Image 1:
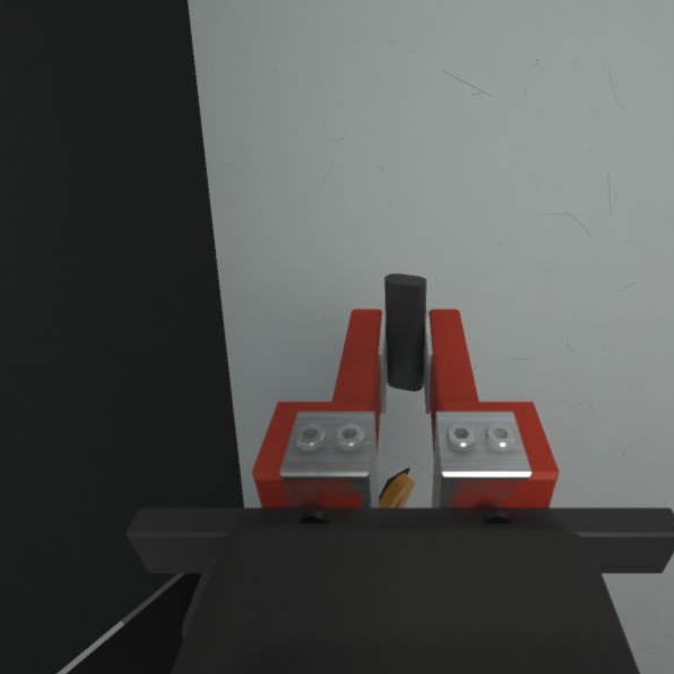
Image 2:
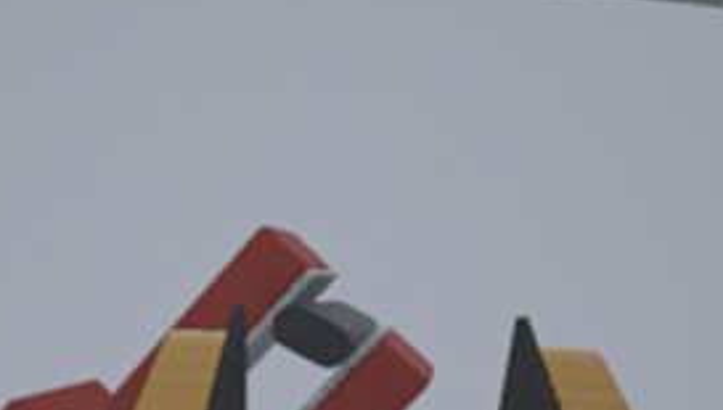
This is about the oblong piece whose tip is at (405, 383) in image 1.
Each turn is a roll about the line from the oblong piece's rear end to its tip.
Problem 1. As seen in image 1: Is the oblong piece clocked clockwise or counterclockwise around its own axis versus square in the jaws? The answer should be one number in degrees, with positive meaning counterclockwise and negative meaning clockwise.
-17
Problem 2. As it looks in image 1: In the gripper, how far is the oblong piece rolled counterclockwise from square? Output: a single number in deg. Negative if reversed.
-17
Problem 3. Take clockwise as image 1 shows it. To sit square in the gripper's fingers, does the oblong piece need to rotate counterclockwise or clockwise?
Counterclockwise
